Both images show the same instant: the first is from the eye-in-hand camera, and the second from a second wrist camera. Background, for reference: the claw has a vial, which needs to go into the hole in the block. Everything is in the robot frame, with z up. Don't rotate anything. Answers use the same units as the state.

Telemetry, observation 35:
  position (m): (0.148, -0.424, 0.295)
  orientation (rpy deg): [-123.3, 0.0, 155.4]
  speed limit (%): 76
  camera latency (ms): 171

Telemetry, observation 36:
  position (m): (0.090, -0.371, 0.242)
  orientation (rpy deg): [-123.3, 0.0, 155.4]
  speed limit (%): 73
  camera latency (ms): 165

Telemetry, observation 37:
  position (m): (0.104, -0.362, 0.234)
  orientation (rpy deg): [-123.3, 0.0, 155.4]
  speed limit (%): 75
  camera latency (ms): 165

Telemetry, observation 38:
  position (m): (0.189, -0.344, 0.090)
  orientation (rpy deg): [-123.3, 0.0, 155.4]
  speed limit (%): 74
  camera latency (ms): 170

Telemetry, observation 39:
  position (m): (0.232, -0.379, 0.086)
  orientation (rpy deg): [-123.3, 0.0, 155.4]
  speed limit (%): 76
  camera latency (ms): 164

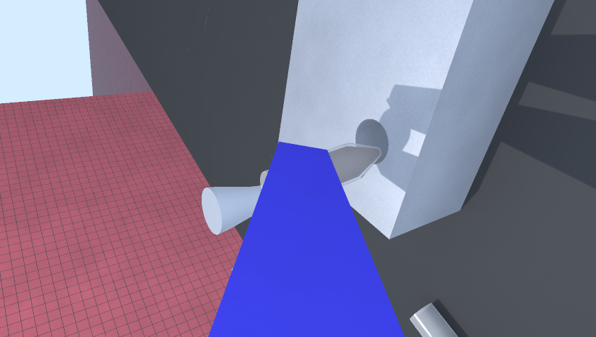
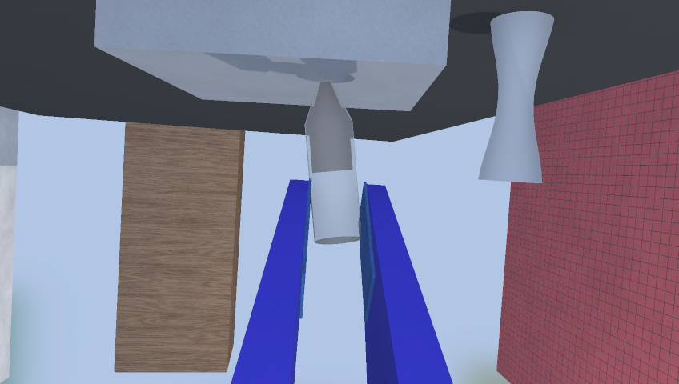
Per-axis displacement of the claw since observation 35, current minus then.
(0.084, 0.045, -0.209)
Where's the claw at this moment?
(0.232, -0.379, 0.086)
